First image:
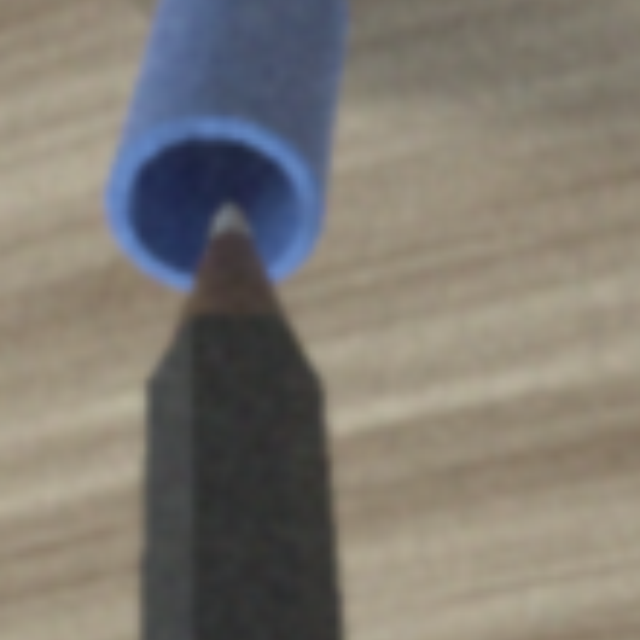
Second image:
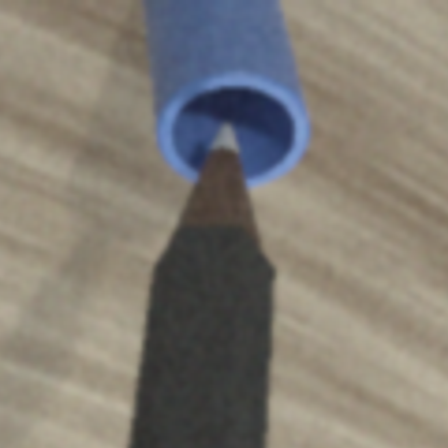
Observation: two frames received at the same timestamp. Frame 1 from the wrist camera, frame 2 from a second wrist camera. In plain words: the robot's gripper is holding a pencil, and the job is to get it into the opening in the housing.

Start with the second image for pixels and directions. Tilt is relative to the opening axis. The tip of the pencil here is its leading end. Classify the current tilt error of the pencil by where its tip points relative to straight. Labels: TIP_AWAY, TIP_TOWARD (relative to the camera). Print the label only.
TIP_AWAY

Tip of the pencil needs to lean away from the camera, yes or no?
No

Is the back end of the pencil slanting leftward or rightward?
It slants leftward.

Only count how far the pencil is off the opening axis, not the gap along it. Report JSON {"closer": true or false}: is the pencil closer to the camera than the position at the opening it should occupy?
{"closer": true}

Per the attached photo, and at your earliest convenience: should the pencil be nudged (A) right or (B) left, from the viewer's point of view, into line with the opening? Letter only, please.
A

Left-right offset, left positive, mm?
0.6 mm
